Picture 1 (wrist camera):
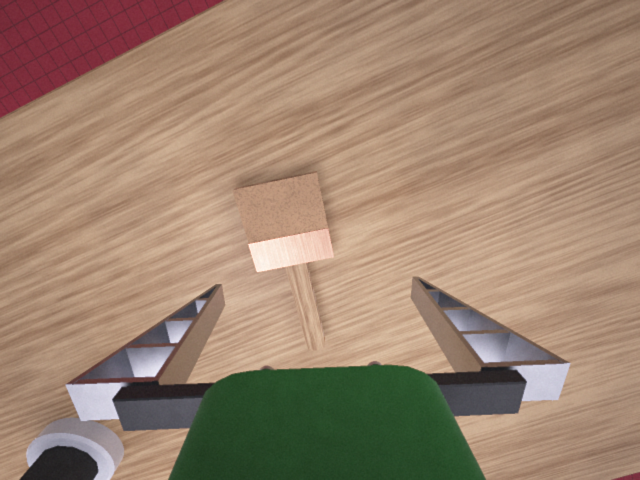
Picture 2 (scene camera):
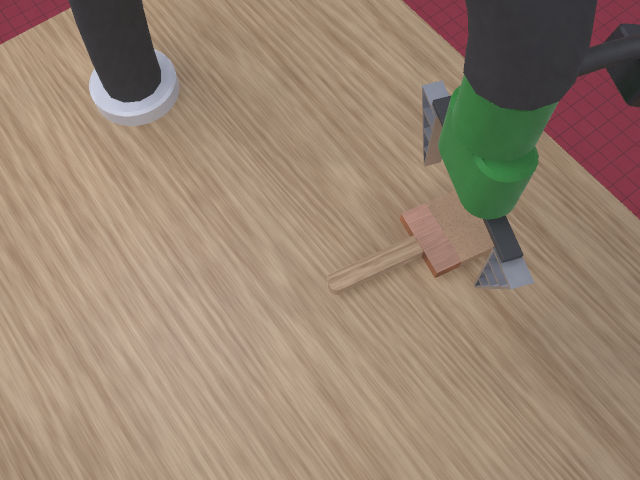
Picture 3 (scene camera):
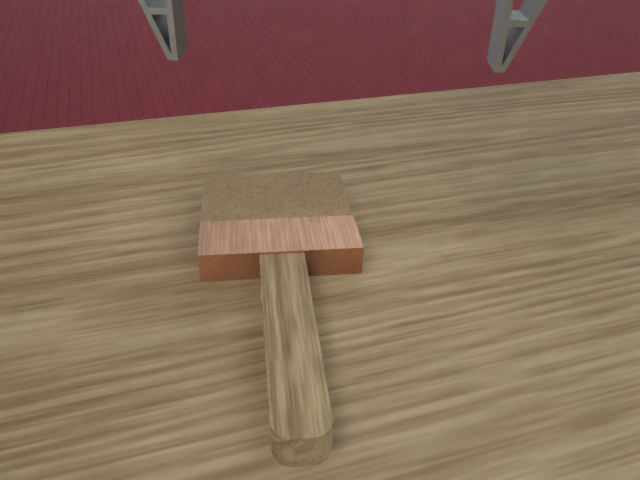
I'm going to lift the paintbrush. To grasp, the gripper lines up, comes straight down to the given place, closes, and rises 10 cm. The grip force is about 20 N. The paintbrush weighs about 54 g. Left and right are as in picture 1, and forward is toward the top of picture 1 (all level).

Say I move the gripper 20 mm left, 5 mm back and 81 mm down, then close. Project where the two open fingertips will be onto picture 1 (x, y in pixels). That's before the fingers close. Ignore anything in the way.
(228, 251) and (356, 246)

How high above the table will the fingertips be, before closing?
5 mm

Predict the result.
It's held firmly, and lifts cleanly.

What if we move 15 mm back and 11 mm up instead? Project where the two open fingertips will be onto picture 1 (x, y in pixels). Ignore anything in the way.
(220, 329) and (415, 321)

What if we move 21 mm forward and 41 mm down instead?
(238, 237) and (395, 232)

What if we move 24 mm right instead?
(265, 294) and (452, 286)
